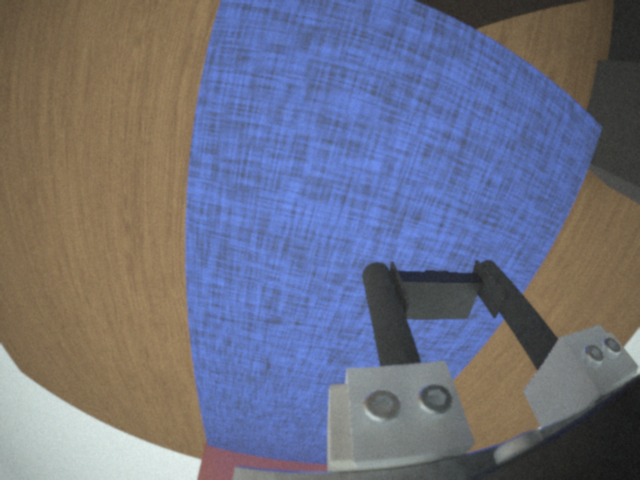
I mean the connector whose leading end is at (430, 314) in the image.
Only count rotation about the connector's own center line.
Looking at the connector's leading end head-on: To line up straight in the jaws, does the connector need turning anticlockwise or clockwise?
Clockwise

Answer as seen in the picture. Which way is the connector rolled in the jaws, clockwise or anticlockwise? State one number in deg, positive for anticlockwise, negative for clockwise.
-5.7
